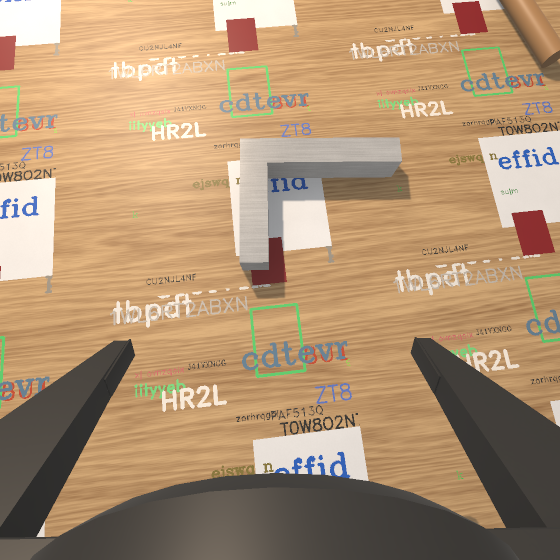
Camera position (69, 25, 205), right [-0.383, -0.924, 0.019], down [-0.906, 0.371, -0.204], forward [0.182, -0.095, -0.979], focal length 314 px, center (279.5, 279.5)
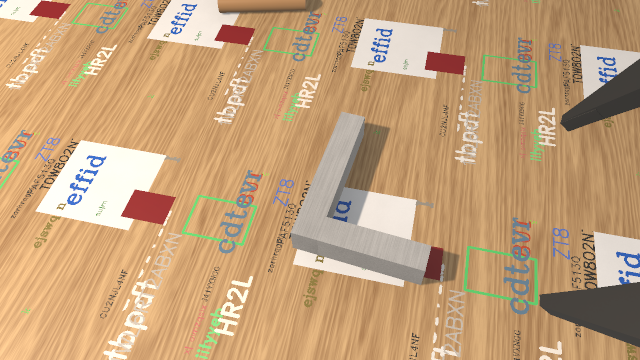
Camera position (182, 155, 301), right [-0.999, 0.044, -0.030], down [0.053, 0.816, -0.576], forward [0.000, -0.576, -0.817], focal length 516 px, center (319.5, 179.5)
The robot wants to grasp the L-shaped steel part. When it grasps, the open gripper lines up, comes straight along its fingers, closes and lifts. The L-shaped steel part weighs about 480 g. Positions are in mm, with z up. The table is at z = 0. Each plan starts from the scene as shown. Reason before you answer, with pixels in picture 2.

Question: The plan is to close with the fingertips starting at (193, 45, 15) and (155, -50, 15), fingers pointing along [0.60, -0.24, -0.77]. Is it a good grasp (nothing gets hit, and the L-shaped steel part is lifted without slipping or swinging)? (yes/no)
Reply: Open fingertips: (308, 310) and (360, 174)
Their height above the table: 15 mm
Way in: clear.
The fingers overlap it by 10 mm from their tips.
Width at the pads: 17 mm
Once gripped, the pads press on it head-on.
Weight: about 480 g
Center of mass: (346, 205)
The pads can hold that.
Answer: yes

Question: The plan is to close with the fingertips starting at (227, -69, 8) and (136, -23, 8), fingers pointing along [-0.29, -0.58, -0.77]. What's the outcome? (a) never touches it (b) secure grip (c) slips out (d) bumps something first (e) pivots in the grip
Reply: Open fingertips: (256, 164) and (391, 212)
Their height above the table: 8 mm
Way in: clear.
The fingers overlap it by 19 mm from their tips.
Width at the pads: 18 mm
Once gripped, the pads press on it head-on.
Weight: about 480 g
Center of mass: (346, 205)
The pads can hold that.
Answer: b
